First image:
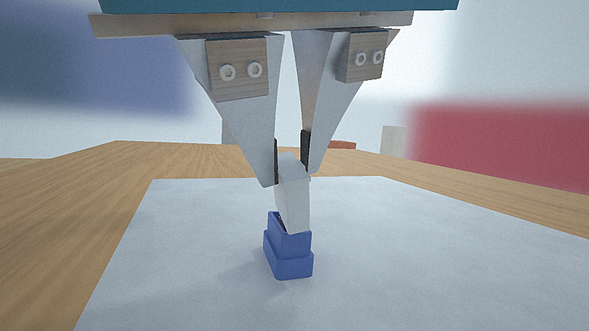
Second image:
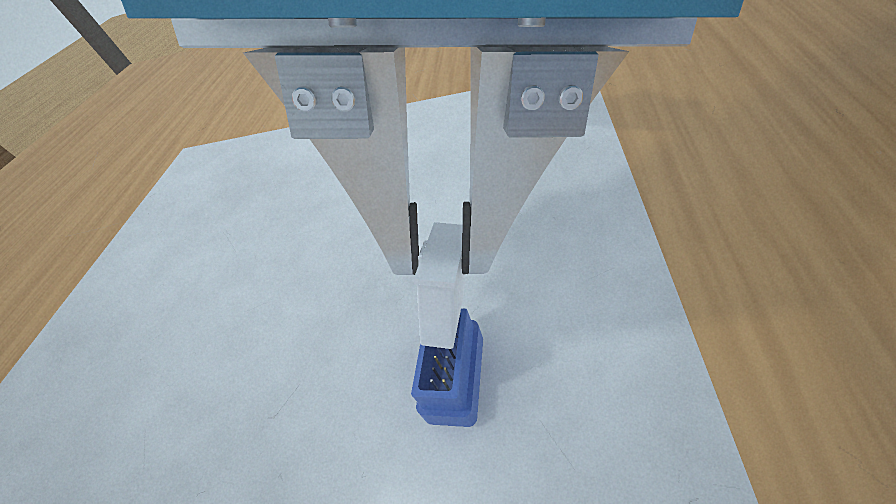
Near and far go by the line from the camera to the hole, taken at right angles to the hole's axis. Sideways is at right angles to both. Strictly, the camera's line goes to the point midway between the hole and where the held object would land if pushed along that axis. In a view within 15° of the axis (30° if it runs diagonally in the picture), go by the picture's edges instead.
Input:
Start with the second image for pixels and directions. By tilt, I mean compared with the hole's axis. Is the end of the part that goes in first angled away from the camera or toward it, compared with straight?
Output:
toward

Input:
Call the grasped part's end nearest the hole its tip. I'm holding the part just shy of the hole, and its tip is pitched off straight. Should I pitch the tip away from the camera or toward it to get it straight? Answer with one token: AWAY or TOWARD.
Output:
AWAY

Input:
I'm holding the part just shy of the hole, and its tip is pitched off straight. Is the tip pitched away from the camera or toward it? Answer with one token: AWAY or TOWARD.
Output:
TOWARD

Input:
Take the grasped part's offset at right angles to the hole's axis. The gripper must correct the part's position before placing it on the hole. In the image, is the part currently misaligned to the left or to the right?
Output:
To the right

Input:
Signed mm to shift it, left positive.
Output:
6 mm

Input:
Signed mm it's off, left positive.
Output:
-6 mm

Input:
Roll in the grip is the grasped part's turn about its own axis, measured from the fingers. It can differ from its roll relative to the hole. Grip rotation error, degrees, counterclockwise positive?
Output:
-10.6°

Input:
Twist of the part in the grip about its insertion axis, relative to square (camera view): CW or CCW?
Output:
CW

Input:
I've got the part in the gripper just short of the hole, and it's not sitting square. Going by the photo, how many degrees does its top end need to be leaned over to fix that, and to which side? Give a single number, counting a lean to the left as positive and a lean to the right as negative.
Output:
17.5°

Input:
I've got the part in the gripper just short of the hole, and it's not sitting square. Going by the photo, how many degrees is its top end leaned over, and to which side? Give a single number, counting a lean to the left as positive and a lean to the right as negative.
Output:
-17.5°

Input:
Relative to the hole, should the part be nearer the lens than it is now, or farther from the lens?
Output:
Nearer

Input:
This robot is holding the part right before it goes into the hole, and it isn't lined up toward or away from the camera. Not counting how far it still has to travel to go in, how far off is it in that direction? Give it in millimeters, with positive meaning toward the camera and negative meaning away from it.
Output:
-7 mm
